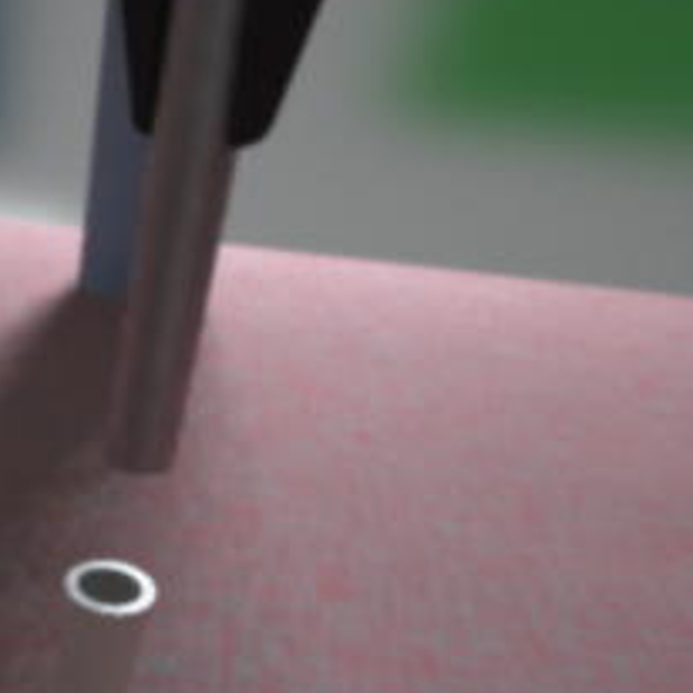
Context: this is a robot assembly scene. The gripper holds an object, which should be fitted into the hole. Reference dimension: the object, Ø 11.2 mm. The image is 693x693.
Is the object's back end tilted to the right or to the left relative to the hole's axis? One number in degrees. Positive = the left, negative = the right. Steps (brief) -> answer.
Tip at [139, 459]
50 mm back along its center line: [203, 98]
If it were straight, that would be at [203, 98]
The difference has a component of 0.0 px to the right
At about 8.15 px/mm, that's 0.0 / 8.15 = 0.0 mm
Its back end leans asin(0.0 / 50) = 0° that way
Answer: 0
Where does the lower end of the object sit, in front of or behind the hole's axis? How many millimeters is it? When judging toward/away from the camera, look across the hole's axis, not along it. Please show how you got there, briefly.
Tip at [139, 459], hole at [110, 586]
Gap along the axis ≈ 23.9 mm
Pushed straight in, it lands at [117, 581]
Its miss has a component of 6.2 px away from the viewer
Scale that way ≈ 3.2 px/mm
Offset = 6.2 / 3.2 = 1.9 mm
Answer: Behind, 1.9 mm
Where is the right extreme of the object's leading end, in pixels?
[174, 464]
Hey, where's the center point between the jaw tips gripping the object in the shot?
[198, 137]
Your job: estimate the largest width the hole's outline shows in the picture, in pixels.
68 px
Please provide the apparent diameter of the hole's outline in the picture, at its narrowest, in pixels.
38 px
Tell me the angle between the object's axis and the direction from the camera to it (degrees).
65 degrees
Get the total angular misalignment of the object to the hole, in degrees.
0 degrees
